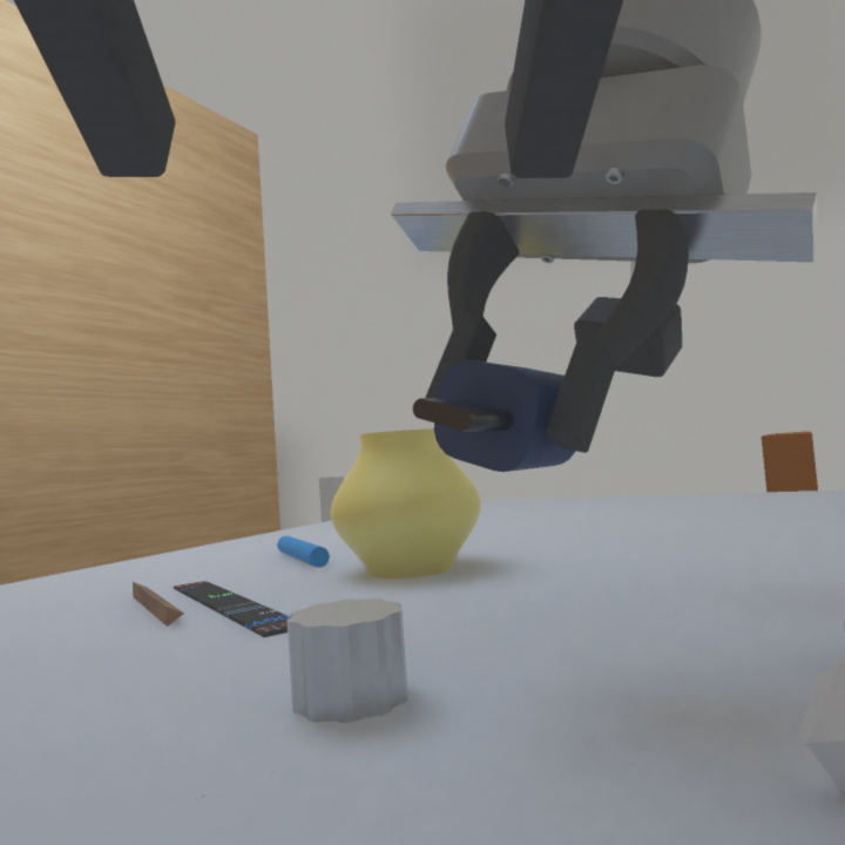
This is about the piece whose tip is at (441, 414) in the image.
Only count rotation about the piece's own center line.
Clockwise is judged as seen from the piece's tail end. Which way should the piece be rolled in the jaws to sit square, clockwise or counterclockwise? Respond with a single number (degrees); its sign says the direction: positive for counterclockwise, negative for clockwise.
-3
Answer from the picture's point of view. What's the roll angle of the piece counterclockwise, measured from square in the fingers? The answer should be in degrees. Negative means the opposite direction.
-3
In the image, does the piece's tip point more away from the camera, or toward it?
toward
